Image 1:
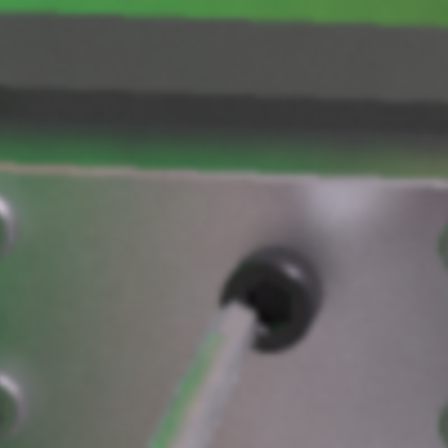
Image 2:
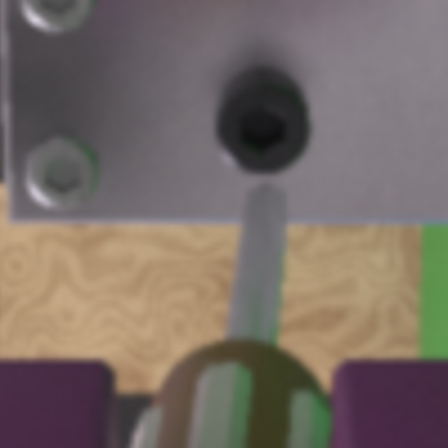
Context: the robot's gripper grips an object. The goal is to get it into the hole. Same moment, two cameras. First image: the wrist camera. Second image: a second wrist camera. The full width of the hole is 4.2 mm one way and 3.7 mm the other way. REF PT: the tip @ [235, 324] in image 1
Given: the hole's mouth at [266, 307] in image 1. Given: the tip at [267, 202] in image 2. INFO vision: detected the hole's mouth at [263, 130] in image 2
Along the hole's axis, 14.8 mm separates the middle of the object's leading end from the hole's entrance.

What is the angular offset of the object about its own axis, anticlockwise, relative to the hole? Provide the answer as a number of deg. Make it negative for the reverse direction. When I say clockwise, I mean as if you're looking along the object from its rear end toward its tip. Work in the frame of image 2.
0
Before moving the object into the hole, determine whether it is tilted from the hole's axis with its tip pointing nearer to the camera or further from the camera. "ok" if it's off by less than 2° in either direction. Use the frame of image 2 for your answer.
ok
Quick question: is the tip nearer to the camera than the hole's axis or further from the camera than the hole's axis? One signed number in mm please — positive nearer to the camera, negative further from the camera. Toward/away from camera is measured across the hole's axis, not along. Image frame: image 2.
-2
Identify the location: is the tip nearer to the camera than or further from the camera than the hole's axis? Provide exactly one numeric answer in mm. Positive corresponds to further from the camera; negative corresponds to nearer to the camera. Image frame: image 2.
2
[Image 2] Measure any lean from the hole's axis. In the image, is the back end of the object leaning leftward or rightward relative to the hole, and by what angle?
Leftward, 3°
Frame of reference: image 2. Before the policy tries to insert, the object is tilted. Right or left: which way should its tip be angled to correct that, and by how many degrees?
Left, 3 degrees
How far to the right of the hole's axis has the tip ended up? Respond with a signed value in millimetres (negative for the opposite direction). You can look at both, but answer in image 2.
0
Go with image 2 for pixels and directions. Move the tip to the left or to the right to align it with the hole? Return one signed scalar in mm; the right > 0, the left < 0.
0
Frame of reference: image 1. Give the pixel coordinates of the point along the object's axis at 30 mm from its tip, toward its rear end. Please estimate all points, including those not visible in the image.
[183, 431]
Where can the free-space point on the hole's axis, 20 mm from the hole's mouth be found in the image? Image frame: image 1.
[226, 365]
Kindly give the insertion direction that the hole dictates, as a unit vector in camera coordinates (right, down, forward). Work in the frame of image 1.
[0.05, -0.39, 0.92]
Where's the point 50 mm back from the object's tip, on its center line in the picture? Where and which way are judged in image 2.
[244, 400]
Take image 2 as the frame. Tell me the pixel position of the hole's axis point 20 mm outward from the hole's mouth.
[266, 195]
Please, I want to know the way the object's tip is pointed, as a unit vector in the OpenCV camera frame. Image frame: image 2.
[0.05, -0.40, 0.92]
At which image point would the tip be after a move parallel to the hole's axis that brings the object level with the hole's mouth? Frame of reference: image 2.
[264, 154]
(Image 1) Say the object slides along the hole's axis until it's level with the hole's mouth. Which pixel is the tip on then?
[264, 283]
